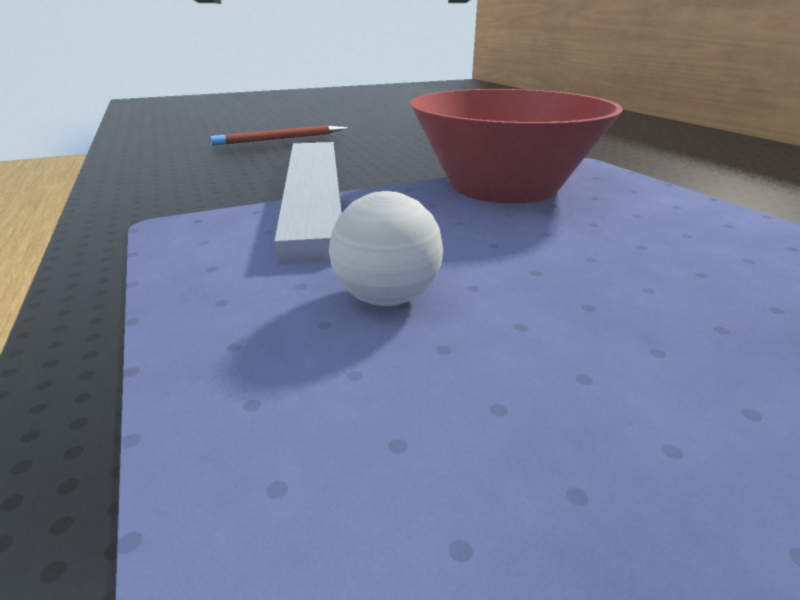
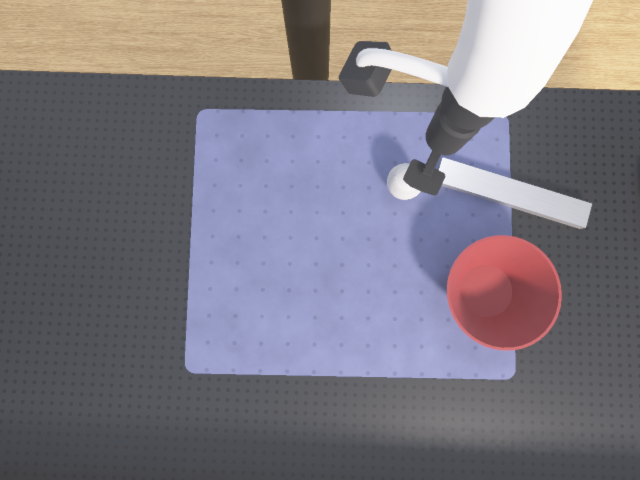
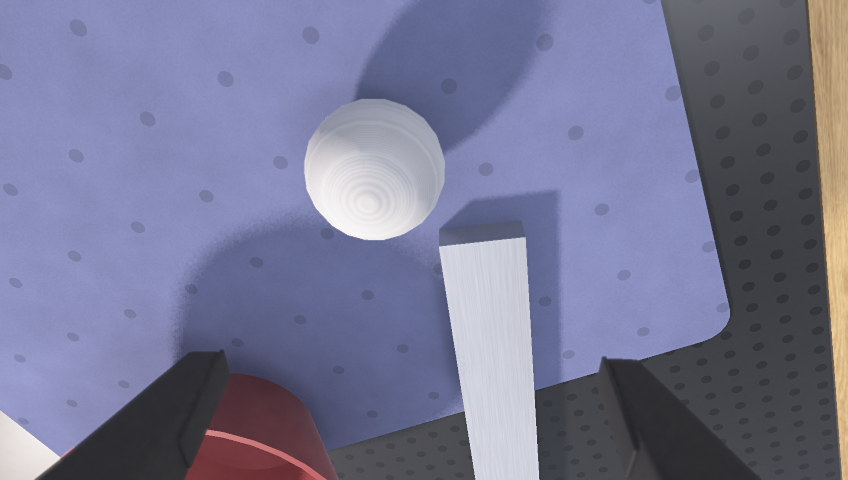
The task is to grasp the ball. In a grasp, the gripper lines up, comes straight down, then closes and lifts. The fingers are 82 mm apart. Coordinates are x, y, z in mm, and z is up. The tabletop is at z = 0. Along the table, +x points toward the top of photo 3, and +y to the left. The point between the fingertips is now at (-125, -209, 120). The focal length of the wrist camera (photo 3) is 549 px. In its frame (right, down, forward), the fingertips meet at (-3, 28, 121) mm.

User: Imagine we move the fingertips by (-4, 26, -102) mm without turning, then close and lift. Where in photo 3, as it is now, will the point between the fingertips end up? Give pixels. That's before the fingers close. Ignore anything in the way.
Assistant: (356, 177)

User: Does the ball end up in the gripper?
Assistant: Yes.

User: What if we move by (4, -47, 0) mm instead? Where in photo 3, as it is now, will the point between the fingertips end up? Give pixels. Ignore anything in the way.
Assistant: (629, 358)

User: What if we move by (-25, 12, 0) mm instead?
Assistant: (362, 438)

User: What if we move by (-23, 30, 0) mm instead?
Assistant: (290, 431)
